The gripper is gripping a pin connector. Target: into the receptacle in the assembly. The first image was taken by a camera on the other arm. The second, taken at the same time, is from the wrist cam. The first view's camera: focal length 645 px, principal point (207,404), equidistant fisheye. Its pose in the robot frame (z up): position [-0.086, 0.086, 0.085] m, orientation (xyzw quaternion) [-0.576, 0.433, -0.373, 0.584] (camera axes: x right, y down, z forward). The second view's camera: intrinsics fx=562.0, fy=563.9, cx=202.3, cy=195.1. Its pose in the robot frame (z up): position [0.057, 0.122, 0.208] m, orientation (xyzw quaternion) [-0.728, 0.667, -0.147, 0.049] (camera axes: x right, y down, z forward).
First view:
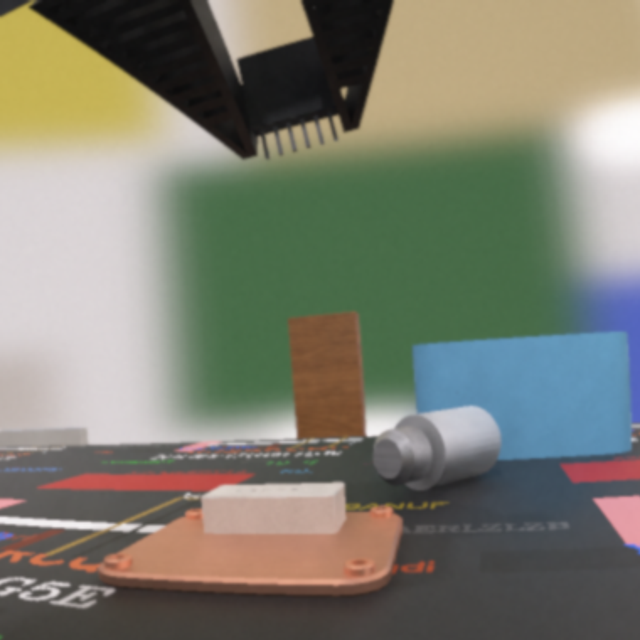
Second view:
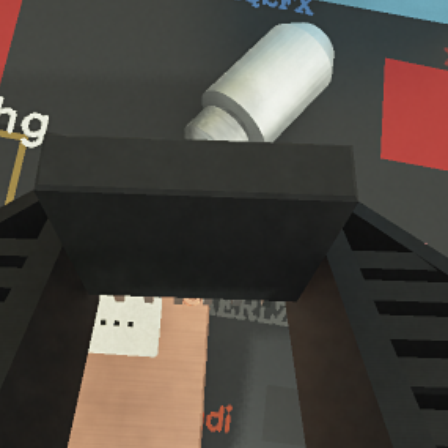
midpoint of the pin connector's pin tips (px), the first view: (301,148)
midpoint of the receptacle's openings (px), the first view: (273,489)
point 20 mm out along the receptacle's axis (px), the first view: (268,408)
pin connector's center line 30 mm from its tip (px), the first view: (279,58)
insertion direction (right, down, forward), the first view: [0.08, 1.00, 0.04]
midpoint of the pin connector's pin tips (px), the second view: (192,300)
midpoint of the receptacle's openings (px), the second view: (96,321)
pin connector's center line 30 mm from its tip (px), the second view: (197,183)
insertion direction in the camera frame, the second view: [-0.15, 0.27, 0.95]
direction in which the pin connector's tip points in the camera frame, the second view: [-0.03, 0.45, 0.89]
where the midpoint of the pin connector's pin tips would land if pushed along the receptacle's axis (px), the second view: (151,329)
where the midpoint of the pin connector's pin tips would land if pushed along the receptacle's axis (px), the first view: (330,489)

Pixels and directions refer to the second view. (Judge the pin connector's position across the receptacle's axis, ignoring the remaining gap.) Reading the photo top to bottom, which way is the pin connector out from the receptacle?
Toward the bottom

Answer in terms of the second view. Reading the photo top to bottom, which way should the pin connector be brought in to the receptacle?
Toward the top

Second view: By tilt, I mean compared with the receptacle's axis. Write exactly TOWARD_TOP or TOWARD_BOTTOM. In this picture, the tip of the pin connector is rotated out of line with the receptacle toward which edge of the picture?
TOWARD_BOTTOM

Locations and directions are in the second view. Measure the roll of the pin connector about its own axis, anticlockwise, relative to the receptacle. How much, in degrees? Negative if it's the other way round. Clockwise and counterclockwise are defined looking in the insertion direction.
1

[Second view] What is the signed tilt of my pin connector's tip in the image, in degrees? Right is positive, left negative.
7°

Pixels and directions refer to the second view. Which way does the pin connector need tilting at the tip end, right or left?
Left

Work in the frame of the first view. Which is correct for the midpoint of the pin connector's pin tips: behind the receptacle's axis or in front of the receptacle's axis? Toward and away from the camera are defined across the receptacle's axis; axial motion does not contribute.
in front

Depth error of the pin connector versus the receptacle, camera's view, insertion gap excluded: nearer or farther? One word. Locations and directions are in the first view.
nearer
